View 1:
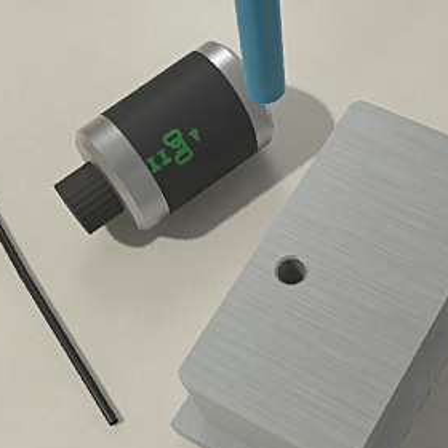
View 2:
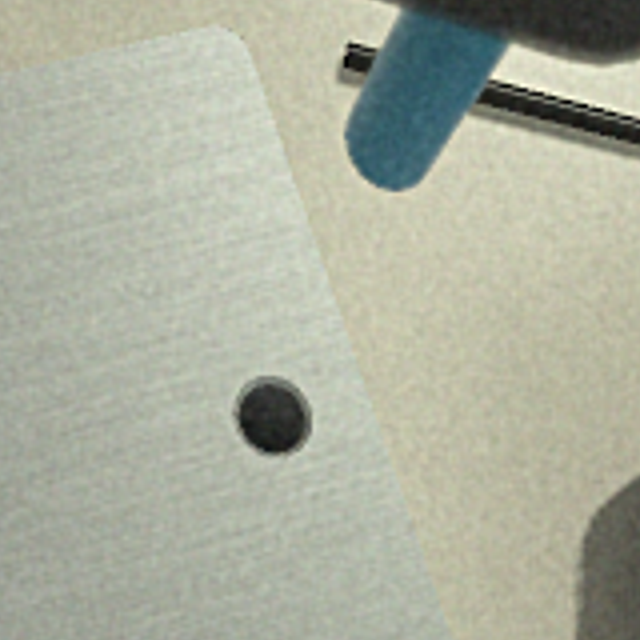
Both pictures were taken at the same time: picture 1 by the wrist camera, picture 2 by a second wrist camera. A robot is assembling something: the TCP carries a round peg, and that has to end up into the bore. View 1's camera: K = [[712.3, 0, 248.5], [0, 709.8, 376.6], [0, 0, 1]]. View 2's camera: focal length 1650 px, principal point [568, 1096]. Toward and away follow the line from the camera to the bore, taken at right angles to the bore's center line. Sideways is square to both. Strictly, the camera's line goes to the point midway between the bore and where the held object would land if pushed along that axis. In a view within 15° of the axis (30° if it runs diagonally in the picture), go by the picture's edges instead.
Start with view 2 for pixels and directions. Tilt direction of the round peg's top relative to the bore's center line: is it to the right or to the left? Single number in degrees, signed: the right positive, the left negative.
3

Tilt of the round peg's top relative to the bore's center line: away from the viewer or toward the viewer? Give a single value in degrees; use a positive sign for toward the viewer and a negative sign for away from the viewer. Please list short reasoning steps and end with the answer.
If it were straight, the round peg would be seen about 26° from end-on
It's seen about 25° from end-on
Its top leans 26 - 25 = 1° toward the viewer, so its tip points away from the viewer
=> 1

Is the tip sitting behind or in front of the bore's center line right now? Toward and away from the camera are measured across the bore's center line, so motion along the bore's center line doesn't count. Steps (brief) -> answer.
View 2: tip at [390, 142], bore at [273, 417]
View 1: tip at [265, 88], bore at [291, 270]
Let g be the gap along the axis, d the offset away from view 2's camera, and s the offset to the right in view 2
s ≈ 0.1 mm
In view 2 it looks 17.9 mm out along the axis: 0.29 g + 0.96 d = 17.9
In view 1 it looks 26.3 mm out along the axis: 0.46 g - 0.17 d + 0.87 s = 26.3
Solving: g = 57.5 mm, d = 1.3 mm
=> behind
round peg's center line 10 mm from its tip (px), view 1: [260, 32]
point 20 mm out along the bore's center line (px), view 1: [286, 223]
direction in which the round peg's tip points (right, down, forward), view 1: [0.10, 0.37, 0.93]
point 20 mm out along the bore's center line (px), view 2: [301, 350]
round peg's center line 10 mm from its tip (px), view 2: [428, 72]
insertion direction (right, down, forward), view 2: [-0.29, -0.11, 0.95]
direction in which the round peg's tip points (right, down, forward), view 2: [-0.32, -0.15, 0.94]
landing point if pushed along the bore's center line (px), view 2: [277, 408]
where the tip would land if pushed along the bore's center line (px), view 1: [287, 271]

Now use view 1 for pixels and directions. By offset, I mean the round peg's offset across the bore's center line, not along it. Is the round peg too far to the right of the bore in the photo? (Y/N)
N

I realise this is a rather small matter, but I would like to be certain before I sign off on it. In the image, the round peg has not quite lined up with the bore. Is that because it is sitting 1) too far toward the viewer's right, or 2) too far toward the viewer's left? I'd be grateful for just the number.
2
